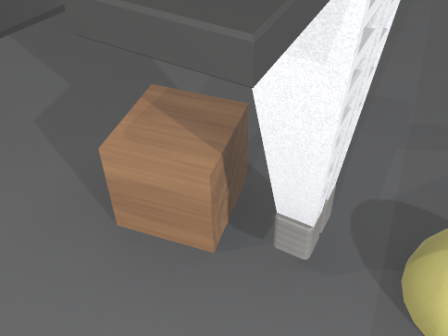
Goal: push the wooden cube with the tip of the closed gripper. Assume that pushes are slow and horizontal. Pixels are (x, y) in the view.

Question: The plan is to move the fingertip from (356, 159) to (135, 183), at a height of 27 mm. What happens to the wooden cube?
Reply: It slides, and turns clockwise by about 40° (seen from above).
